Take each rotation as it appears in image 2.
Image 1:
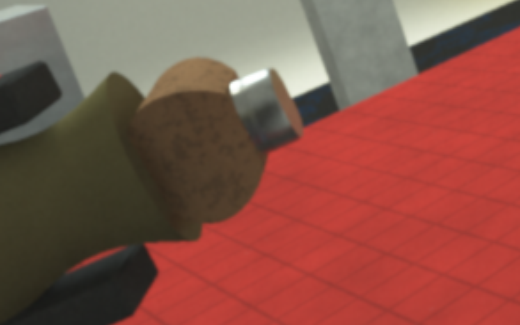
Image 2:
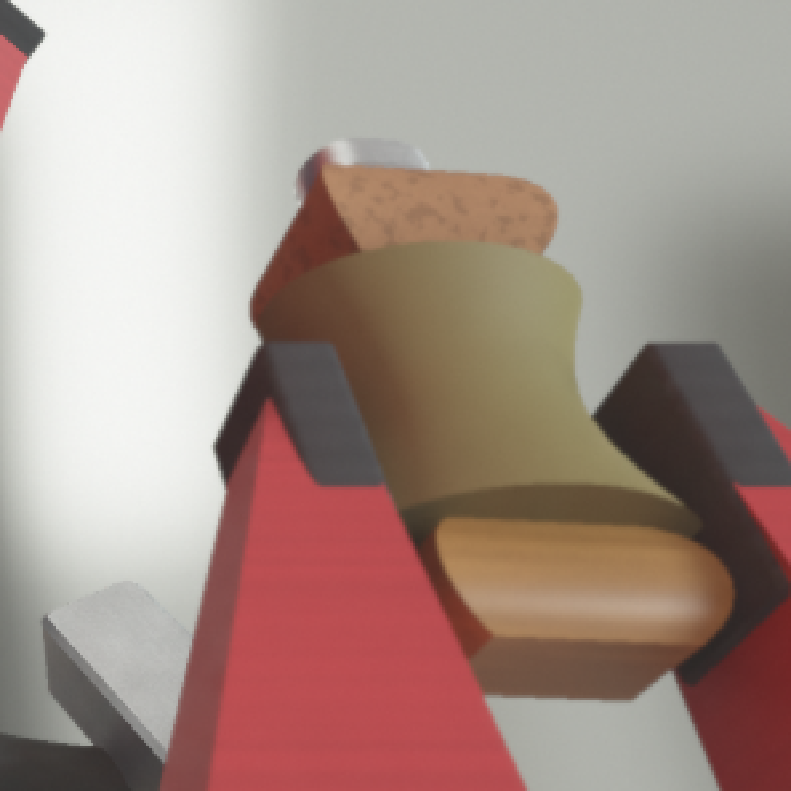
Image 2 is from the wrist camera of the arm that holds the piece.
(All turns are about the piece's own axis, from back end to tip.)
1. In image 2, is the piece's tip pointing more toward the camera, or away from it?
Away

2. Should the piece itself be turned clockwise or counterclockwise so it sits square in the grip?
Counterclockwise

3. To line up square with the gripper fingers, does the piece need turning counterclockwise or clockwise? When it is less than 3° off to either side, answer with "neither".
Counterclockwise
